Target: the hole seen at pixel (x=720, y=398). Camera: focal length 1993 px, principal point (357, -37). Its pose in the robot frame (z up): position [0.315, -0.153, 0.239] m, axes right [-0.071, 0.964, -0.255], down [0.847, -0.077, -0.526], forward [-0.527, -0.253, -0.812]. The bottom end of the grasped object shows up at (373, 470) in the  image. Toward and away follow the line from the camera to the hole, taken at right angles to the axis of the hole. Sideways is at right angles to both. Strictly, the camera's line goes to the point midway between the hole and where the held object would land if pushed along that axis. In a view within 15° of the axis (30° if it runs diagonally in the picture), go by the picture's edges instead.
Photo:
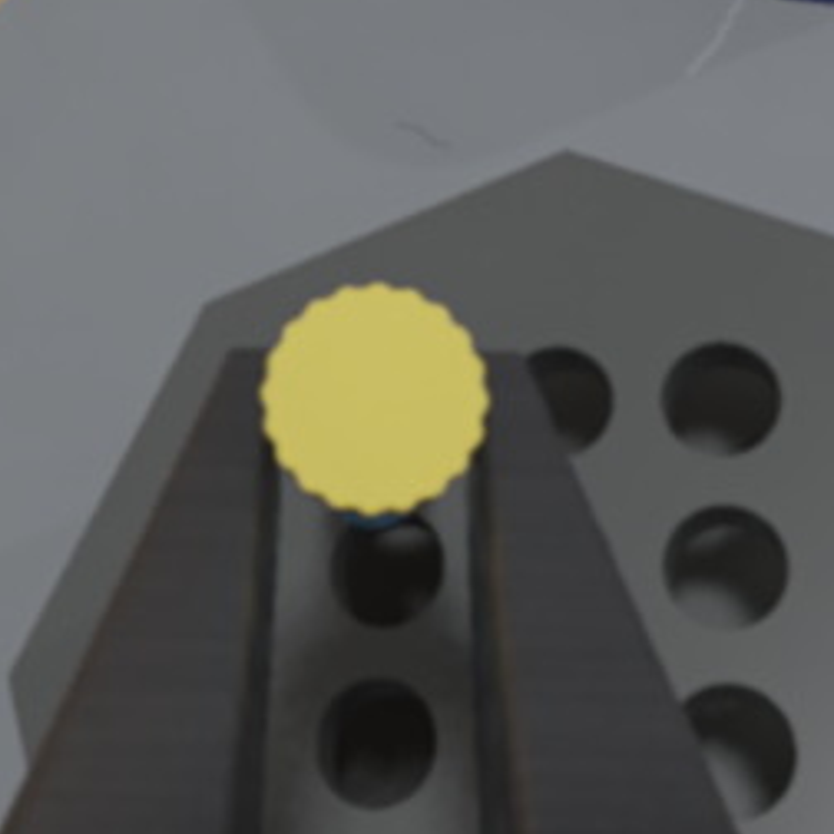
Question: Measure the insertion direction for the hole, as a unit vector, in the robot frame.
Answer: [0.00, 0.00, -1.00]
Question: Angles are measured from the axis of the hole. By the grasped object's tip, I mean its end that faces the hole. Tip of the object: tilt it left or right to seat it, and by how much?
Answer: Right by 6°
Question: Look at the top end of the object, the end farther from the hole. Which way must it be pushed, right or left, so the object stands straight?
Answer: Left
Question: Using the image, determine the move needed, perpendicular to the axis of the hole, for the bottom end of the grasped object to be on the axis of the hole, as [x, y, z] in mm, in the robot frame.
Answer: [-12.3, 31.8, 0.0]
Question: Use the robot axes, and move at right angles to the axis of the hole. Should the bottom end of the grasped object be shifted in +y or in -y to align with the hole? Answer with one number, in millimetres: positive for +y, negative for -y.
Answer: 31.8
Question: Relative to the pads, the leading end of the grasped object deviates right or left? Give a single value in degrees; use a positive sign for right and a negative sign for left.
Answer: 0
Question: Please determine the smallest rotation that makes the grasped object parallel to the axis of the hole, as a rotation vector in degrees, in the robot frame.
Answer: [15, -15, 0]
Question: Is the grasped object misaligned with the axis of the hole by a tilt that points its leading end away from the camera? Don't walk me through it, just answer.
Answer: Yes
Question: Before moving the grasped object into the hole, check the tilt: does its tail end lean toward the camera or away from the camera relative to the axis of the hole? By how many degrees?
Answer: Toward, 20 degrees
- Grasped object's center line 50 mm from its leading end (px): (374, 429)
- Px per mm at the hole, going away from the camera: 9.5
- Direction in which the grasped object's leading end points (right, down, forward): [0.01, 0.30, 0.95]
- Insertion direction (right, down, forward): [0.25, 0.53, 0.81]
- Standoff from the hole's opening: 16.0 mm
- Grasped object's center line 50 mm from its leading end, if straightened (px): (211, 260)
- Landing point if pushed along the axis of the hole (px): (412, 519)
